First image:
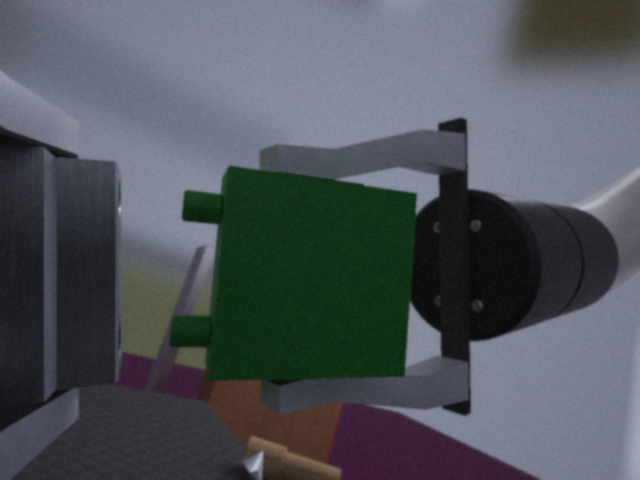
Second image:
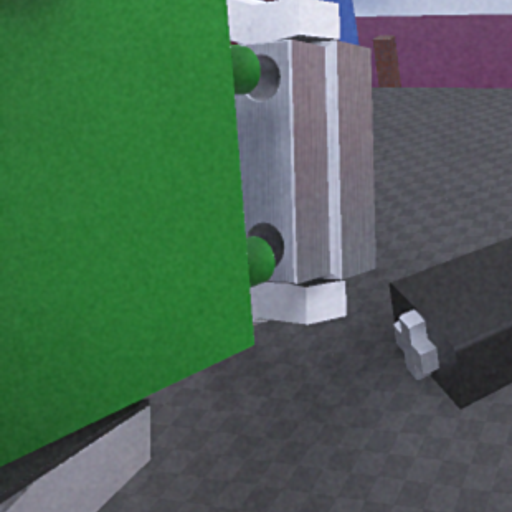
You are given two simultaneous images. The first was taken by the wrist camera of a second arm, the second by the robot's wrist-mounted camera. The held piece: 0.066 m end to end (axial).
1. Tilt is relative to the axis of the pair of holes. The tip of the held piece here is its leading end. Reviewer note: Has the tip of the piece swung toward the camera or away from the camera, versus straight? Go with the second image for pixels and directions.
The tip has swung 4° toward the camera.
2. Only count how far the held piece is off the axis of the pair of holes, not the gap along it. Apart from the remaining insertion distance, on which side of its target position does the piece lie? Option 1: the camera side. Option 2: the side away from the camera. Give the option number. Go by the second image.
1
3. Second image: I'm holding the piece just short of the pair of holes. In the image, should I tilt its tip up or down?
Down
